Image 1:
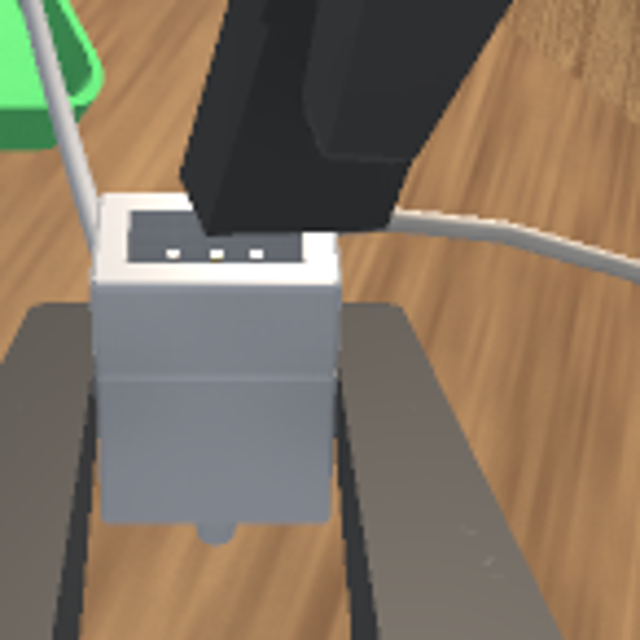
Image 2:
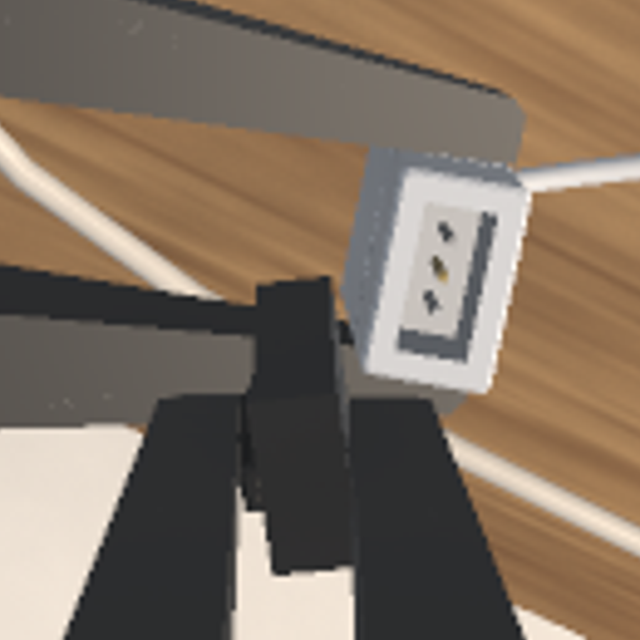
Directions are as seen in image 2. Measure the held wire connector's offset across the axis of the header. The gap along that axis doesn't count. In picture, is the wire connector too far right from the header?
No

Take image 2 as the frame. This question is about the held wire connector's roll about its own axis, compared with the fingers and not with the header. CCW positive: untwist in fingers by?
-7°

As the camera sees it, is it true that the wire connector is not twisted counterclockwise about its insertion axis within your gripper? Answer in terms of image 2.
No

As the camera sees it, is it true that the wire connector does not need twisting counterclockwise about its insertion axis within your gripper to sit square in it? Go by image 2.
Yes

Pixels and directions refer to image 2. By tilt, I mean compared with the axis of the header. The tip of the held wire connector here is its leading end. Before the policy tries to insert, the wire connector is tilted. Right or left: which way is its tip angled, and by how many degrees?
Right, 7 degrees

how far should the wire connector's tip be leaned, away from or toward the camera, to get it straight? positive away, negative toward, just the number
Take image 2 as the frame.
+12°

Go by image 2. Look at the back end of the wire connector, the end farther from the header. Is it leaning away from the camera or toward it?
Away

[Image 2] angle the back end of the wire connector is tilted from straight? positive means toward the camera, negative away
-12°

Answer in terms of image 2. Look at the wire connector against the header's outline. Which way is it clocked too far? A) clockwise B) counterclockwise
B
